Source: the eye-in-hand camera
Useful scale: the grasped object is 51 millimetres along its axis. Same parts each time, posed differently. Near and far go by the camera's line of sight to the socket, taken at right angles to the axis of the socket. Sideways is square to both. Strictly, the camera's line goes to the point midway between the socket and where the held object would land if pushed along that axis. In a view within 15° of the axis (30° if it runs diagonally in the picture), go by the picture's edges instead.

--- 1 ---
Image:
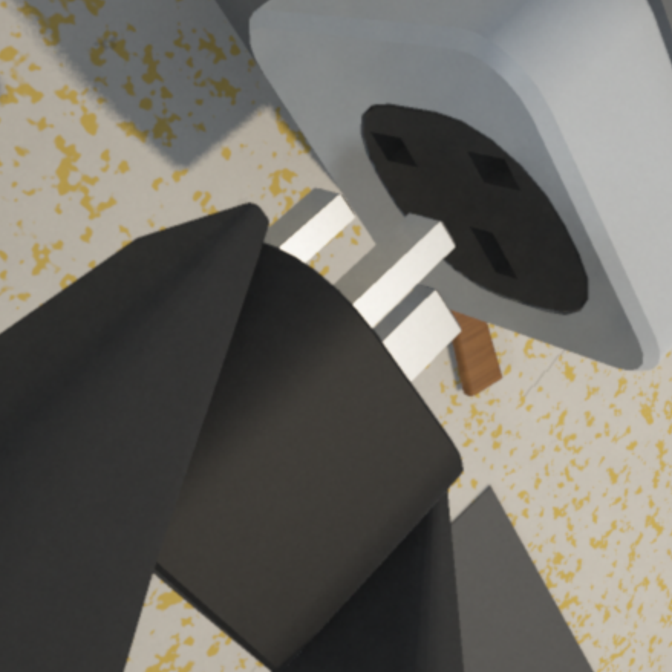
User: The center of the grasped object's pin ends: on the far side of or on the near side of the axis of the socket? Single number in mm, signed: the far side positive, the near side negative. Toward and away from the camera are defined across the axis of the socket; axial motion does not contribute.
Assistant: 0

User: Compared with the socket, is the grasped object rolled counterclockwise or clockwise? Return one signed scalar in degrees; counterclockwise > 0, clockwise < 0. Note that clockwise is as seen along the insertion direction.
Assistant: 0

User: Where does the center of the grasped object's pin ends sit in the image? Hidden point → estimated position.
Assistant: (417, 266)

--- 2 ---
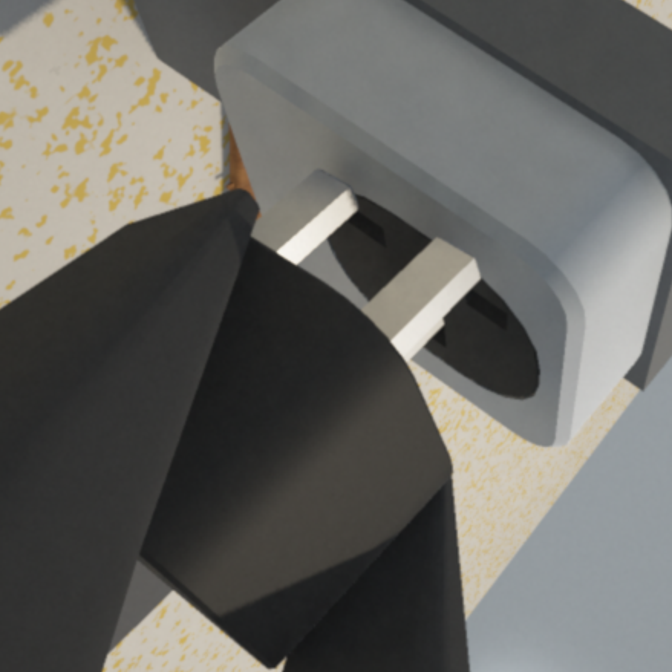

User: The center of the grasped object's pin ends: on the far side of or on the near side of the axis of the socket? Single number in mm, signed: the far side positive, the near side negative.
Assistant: -11

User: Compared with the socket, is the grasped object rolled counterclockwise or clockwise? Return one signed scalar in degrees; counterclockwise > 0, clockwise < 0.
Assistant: +13

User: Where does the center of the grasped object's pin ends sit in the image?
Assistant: (417, 265)

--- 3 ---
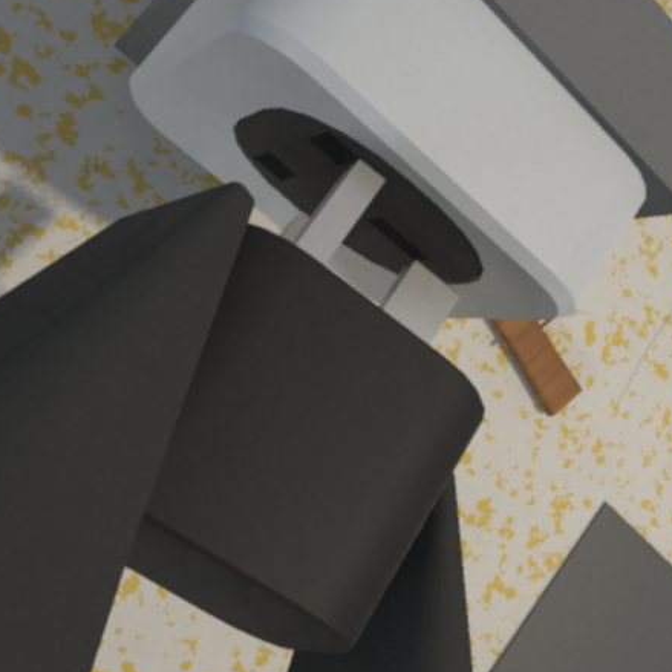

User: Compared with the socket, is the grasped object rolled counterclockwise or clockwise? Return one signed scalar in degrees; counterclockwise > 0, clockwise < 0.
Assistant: +9

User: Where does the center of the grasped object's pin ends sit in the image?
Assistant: (391, 246)
